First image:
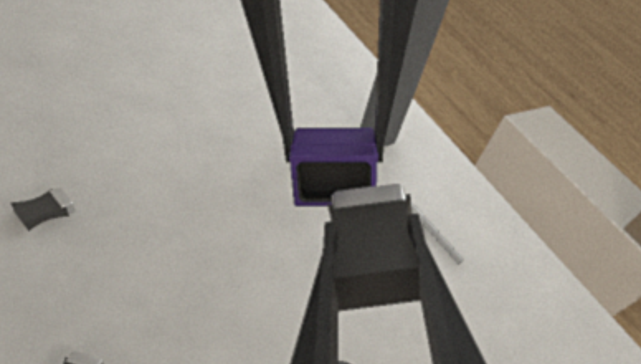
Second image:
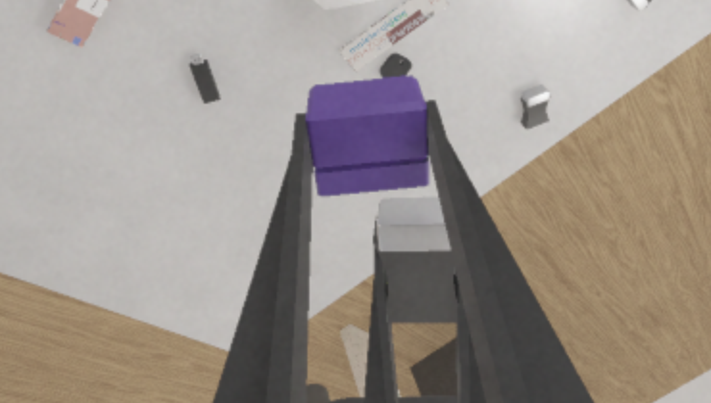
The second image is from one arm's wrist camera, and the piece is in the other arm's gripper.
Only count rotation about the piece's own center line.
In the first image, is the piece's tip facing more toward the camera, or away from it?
away
